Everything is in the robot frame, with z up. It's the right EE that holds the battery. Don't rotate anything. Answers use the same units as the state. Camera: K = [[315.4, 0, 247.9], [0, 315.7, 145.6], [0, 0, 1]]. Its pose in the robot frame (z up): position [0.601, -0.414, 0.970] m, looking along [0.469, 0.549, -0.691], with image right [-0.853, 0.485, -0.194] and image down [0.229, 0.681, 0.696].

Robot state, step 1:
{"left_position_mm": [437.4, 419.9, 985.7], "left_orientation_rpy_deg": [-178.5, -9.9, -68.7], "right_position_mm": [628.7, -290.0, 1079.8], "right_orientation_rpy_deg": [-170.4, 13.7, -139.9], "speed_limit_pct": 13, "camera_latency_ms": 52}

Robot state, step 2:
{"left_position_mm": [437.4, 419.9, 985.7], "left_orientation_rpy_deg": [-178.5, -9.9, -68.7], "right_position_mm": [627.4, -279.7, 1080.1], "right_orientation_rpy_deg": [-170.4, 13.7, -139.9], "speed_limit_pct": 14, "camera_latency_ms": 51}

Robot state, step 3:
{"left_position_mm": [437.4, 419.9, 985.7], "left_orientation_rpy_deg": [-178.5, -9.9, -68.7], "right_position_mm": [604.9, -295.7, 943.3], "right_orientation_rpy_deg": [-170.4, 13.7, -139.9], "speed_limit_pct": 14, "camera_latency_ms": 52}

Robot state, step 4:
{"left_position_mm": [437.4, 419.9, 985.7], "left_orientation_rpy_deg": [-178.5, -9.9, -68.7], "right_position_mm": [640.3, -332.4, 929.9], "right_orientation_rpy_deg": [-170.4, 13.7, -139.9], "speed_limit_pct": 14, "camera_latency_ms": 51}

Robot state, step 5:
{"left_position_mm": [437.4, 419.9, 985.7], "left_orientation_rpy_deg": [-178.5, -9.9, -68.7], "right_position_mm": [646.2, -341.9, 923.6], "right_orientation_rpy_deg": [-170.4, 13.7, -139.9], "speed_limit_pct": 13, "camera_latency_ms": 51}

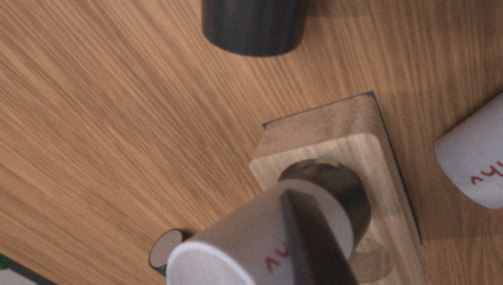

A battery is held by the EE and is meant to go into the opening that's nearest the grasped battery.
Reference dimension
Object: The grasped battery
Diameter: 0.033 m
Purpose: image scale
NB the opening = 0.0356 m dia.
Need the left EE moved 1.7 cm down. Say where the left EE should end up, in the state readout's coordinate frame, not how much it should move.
[437.4, 419.9, 968.7]

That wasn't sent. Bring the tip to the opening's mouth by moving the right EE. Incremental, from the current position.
[4.3, 4.6, -9.6]
